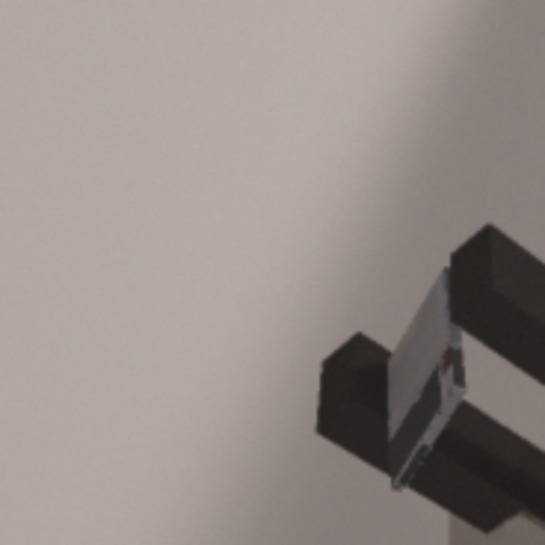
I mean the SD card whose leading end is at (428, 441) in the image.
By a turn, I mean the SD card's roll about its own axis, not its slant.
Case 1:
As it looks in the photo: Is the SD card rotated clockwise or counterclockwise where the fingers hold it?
Counterclockwise
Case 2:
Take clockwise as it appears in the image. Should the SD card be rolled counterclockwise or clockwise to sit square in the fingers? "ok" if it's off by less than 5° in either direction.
Clockwise
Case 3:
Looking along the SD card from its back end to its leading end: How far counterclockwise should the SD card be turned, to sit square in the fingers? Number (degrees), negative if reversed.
18.2
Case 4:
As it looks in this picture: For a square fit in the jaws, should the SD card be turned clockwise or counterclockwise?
Clockwise
